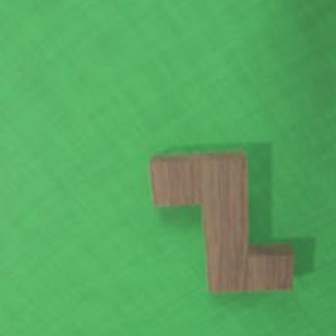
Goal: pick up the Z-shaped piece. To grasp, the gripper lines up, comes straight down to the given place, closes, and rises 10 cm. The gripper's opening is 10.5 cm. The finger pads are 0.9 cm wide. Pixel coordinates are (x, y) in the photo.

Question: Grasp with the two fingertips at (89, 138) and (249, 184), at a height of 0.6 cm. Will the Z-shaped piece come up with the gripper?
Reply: No
